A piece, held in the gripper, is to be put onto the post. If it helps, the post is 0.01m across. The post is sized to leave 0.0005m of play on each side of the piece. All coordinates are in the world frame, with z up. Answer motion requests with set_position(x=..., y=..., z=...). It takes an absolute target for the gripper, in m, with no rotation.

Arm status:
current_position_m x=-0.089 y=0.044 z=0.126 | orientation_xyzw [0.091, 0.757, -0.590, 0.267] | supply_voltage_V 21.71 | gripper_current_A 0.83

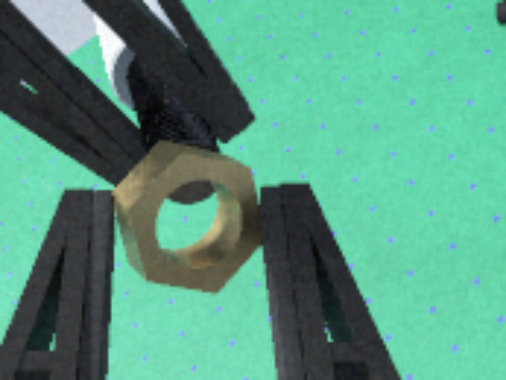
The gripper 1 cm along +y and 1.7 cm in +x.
set_position(x=-0.072, y=0.054, z=0.126)
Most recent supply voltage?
21.71 V
